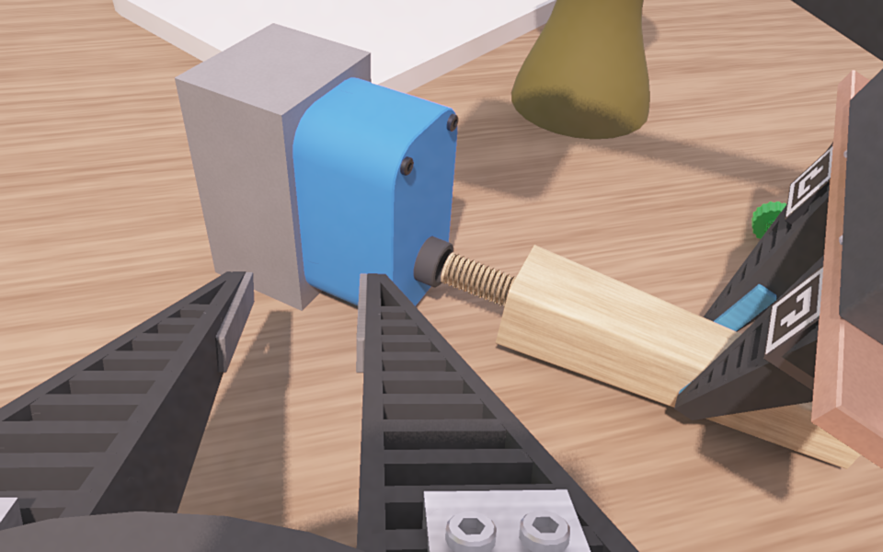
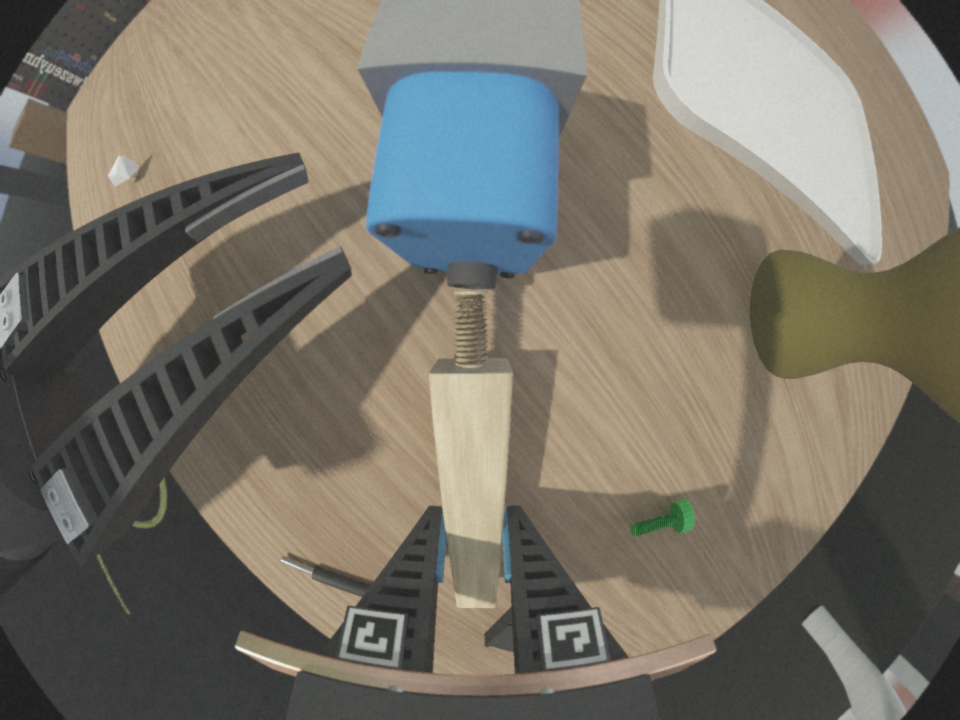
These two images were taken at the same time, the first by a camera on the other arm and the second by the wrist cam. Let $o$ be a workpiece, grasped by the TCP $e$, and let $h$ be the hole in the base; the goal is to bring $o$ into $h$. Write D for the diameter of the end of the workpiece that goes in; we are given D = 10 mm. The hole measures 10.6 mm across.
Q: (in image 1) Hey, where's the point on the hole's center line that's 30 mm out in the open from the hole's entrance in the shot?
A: (537, 303)
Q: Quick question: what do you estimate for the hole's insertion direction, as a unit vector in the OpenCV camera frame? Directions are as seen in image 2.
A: [0.06, -0.99, -0.12]
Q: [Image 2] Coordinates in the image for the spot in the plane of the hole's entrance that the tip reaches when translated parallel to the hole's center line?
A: (471, 287)
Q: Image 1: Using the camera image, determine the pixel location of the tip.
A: (447, 267)
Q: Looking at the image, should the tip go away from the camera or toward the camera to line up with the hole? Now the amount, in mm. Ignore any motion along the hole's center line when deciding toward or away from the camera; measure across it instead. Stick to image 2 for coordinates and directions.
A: 0 mm
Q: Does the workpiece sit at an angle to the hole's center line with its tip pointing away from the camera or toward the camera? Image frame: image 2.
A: Toward
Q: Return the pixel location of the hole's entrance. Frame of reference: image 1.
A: (443, 265)
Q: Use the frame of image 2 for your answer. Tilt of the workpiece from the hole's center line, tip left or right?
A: Left
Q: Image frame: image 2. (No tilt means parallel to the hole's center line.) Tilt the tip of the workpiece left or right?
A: Right
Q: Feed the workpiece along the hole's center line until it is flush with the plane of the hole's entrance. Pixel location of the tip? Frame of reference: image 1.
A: (443, 265)
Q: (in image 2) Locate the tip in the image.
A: (470, 291)
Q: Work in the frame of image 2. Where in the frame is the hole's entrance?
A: (471, 287)
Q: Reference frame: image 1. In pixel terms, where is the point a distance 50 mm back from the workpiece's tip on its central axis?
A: (610, 331)
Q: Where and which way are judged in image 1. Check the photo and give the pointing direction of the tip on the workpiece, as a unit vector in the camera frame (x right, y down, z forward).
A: [-0.91, -0.36, 0.21]
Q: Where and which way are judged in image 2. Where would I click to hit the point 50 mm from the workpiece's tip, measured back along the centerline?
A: (473, 453)
